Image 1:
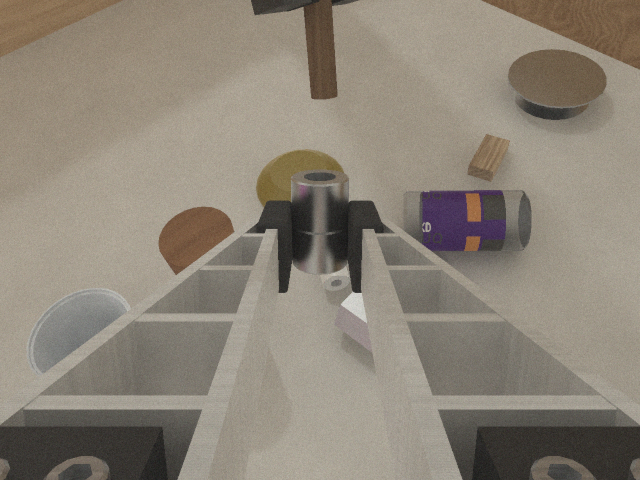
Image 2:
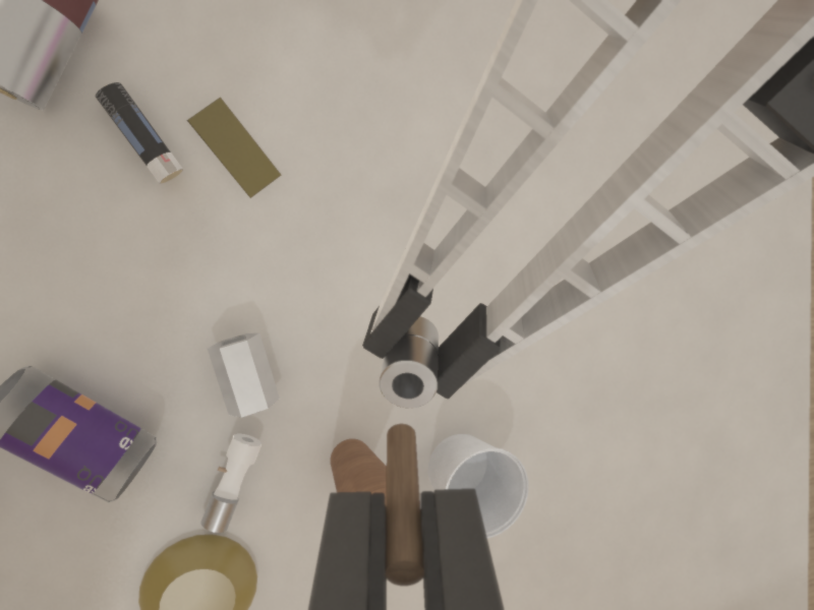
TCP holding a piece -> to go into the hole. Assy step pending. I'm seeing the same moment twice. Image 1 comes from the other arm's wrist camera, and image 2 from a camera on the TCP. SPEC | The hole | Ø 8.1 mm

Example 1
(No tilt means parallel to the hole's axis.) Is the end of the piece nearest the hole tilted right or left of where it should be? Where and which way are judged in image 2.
left

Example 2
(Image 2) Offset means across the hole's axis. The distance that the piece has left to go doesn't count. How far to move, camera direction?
1.8 mm away from the camera.

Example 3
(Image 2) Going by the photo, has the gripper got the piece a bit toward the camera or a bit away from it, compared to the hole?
A bit toward the camera, 1.8 mm.
